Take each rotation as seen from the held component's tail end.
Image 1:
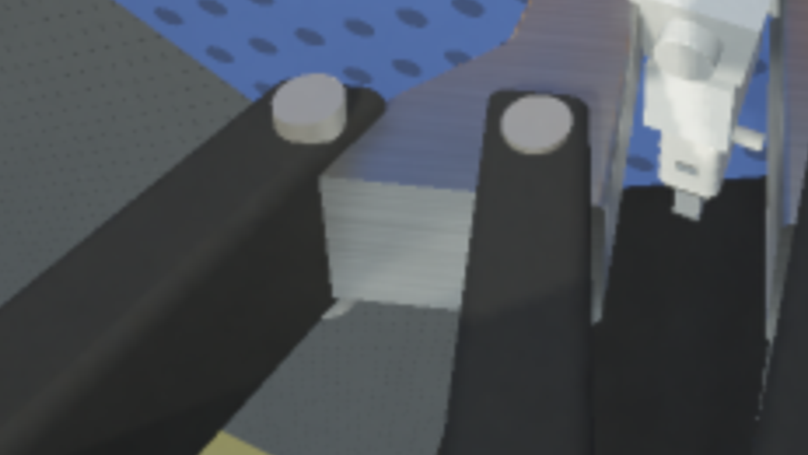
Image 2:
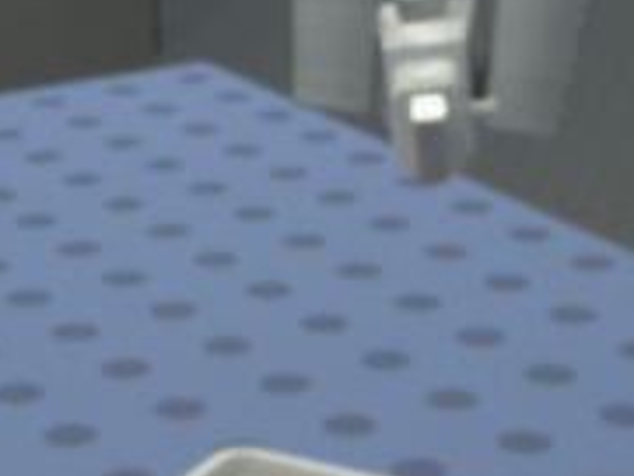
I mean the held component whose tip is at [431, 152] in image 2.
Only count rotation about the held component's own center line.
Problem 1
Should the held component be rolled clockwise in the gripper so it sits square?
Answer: no
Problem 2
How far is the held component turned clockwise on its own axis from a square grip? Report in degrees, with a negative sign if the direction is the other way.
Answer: 14
